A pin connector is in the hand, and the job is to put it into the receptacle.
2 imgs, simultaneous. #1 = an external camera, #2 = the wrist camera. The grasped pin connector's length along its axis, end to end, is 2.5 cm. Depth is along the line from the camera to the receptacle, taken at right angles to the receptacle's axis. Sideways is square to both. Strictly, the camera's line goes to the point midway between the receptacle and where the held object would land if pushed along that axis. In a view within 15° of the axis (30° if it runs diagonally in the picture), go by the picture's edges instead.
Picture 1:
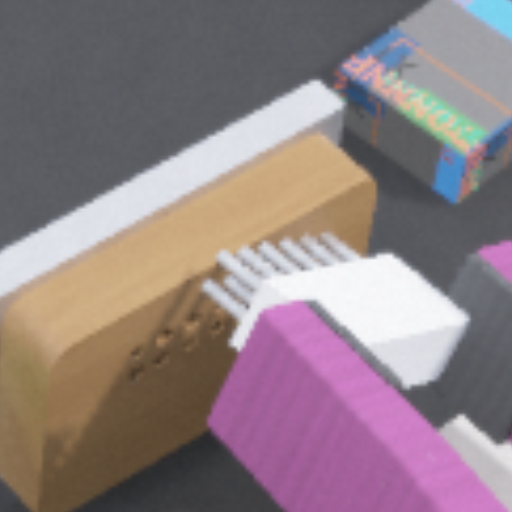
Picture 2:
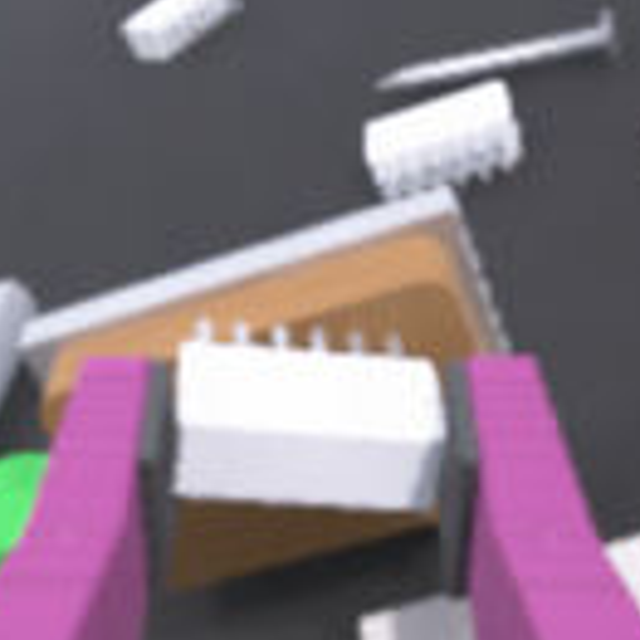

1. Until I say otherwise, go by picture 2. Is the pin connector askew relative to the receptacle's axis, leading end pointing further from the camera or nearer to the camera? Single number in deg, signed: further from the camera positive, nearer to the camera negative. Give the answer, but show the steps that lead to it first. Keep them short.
If it were straight, the pin connector would be seen about 35° from end-on
It's seen about 33° from end-on
Its rear end leans 35 - 33 = 2° nearer to the camera, so its leading end points further from the camera
Answer: 2
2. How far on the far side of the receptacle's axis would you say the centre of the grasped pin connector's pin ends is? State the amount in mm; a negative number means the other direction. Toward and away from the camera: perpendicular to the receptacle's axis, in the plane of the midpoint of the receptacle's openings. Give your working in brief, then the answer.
Picture 2: leading end at (296, 350), receptacle at (258, 414)
Picture 1: leading end at (265, 260), receptacle at (204, 324)
Let g be the gap along the axis, d the offset away from picture 2's camera, and s the offset to the right in picture 2
s ≈ 5.0 mm
In picture 2 it looks -8.9 mm out along the axis: 0.62 g + 0.79 d - 0.02 s = -8.9
In picture 1 it looks -0.3 mm out along the axis: 0.89 g + 0.27 d + 0.37 s = -0.3
Solving: g = 1.3 mm, d = -12.1 mm
Answer: -12.1
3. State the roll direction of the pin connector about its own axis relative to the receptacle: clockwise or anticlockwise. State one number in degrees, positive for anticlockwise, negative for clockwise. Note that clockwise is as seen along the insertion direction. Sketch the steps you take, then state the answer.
Across its leading end, its midline runs from (202, 343) to (389, 357)
Matched to the receptacle, that would run from (209, 381) to (385, 318)
So it's rolled about 29° clockwise
Answer: -29
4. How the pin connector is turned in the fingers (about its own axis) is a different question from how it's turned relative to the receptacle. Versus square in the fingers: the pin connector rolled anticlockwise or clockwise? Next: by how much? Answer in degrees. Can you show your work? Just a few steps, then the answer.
Across its leading end, its midline runs from (202, 343) to (389, 357)
Square in the fingers, that would run from (201, 353) to (390, 346)
So it's rolled about 8° clockwise
Answer: 8° clockwise
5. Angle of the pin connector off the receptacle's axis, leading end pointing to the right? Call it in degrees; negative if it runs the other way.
-4
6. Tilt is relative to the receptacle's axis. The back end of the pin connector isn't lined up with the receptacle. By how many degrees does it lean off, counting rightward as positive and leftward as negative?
+4°
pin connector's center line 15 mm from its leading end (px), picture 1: (341, 321)
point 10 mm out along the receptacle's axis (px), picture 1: (249, 368)
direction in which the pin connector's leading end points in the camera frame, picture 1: [-0.63, -0.57, 0.53]
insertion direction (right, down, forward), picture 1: [-0.56, -0.61, 0.56]
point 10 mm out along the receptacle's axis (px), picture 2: (255, 461)
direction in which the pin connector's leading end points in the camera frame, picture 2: [-0.05, -0.53, 0.84]
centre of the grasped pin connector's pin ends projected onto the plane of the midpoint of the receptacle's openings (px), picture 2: (296, 345)
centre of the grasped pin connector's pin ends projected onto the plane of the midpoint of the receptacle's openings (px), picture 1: (260, 255)
